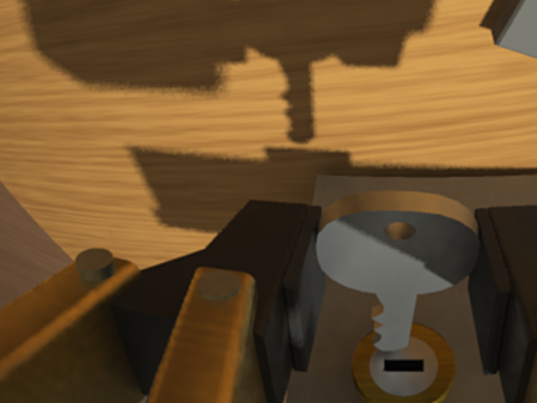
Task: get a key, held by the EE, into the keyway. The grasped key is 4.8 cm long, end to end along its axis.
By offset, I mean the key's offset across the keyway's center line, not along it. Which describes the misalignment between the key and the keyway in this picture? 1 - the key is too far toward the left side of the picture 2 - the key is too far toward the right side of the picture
1

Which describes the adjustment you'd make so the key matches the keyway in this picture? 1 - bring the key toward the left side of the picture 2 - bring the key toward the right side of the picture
2

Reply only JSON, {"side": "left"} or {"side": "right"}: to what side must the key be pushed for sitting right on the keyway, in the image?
{"side": "right"}

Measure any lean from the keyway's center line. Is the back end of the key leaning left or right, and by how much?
Right, 2°

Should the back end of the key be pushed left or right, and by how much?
Left, 2°

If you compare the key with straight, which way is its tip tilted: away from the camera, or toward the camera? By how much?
Toward the camera, 3 degrees

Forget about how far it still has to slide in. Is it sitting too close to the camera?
No
